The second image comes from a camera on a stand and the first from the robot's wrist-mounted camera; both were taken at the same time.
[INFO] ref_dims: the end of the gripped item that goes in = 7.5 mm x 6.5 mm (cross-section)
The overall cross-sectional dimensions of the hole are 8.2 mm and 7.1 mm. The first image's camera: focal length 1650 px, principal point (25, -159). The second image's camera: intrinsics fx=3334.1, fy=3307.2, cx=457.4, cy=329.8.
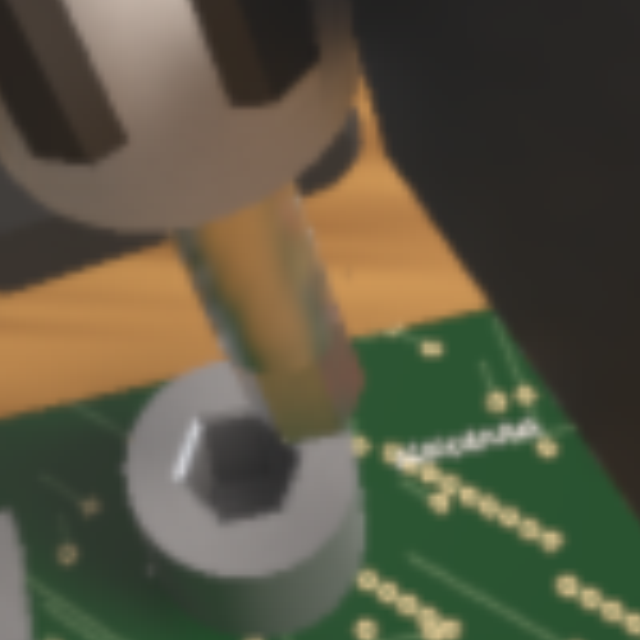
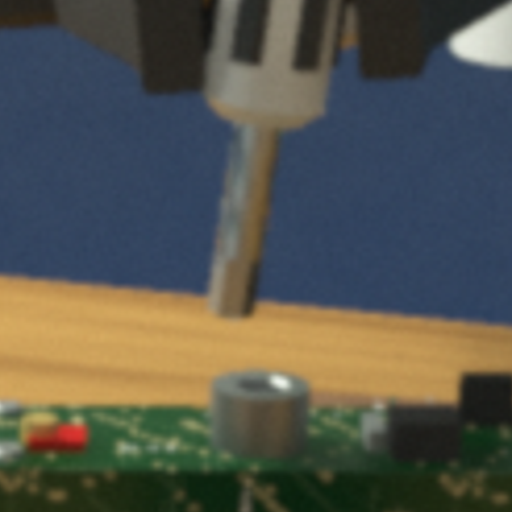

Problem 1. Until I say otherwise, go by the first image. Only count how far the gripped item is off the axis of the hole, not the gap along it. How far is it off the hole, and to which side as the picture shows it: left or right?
5.3 mm to the right

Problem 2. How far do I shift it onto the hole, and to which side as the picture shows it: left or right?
5.3 mm to the left

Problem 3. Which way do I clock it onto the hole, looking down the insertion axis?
Counterclockwise

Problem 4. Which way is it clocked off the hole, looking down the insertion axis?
Clockwise

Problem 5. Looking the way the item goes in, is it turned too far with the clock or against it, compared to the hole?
With it

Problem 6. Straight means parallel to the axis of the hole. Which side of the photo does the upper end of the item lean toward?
The left.

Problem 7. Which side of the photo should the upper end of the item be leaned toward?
The right.

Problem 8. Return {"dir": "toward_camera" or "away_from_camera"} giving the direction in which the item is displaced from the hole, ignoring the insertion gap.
{"dir": "toward_camera"}

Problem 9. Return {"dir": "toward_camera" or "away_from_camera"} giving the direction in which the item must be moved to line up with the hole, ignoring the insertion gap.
{"dir": "away_from_camera"}

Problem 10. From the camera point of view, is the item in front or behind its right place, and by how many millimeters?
In front, 1.8 mm
